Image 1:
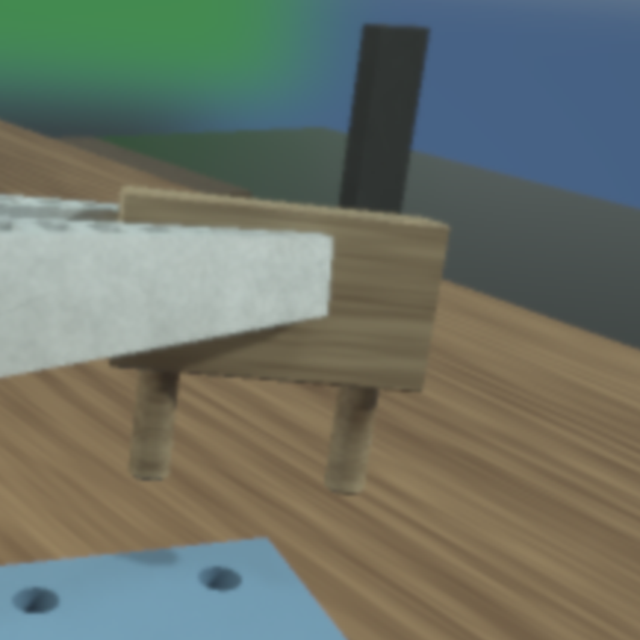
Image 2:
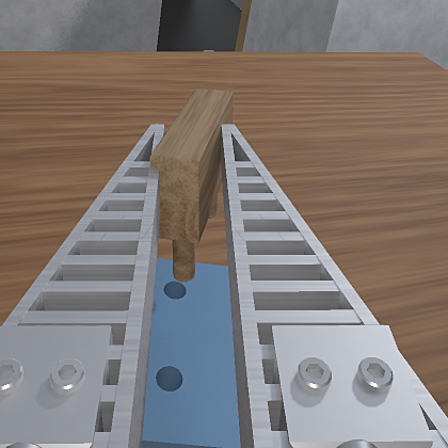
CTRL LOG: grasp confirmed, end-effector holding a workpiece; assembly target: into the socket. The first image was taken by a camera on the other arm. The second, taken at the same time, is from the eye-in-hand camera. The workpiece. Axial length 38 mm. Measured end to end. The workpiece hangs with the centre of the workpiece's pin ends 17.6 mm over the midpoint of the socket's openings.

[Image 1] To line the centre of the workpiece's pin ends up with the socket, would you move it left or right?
left

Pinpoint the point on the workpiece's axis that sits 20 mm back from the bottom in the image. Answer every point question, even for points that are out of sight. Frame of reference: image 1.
(265, 339)

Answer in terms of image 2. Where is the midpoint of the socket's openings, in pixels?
(172, 330)

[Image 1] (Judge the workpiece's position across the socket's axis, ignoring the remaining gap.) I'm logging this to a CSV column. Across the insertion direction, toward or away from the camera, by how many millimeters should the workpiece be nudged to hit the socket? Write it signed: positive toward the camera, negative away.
1.6

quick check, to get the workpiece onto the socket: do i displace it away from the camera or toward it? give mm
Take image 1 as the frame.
toward the camera, 1.6 mm

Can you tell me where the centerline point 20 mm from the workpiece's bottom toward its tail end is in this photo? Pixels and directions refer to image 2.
(197, 179)

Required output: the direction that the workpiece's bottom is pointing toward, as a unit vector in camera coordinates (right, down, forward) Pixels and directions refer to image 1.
[-0.11, 0.96, 0.25]

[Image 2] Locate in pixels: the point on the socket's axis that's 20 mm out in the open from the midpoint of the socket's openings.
(181, 274)

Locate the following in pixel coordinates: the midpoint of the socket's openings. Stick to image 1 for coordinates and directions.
(130, 589)

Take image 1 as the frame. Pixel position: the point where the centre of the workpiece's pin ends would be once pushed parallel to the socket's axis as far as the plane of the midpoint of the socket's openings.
(234, 592)

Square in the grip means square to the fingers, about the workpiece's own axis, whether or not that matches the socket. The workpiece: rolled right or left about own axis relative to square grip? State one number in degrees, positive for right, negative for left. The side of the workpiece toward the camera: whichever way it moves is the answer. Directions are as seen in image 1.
-14

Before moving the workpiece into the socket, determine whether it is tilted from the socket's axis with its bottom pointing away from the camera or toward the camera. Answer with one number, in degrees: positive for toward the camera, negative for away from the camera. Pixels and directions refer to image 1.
9

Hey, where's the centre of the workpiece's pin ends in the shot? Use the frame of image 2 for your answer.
(197, 242)

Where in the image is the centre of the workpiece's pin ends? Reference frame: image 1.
(246, 483)

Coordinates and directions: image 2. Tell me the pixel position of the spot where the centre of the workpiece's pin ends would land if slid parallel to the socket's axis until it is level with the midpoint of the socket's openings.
(188, 289)

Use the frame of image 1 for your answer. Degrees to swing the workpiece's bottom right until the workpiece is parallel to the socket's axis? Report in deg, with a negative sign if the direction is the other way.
1

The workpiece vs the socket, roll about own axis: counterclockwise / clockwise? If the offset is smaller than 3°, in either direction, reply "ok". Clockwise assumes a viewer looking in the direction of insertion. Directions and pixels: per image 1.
clockwise

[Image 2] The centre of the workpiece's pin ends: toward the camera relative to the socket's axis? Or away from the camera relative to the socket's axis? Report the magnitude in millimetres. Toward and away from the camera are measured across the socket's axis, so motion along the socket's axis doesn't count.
14.6 mm away

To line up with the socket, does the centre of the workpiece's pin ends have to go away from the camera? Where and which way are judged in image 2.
no
